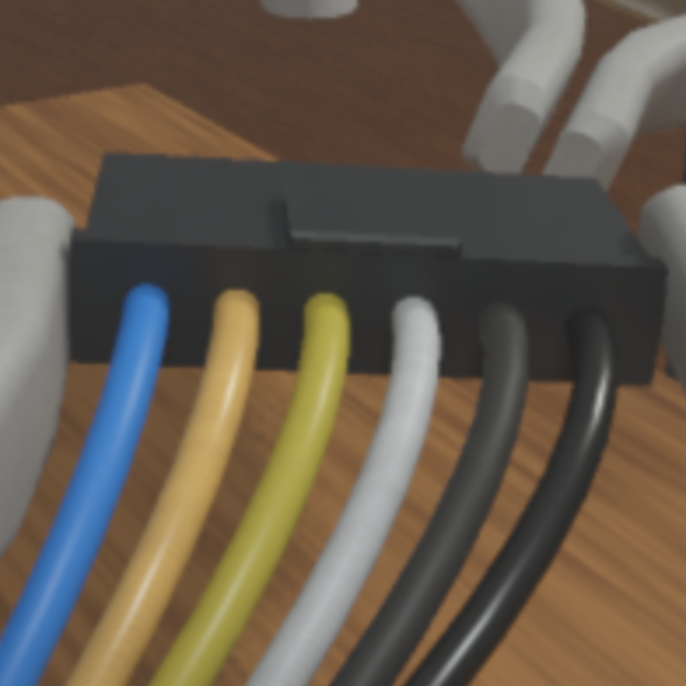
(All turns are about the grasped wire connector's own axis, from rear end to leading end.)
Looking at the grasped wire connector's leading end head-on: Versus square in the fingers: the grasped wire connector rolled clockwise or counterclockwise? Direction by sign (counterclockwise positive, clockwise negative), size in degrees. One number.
4
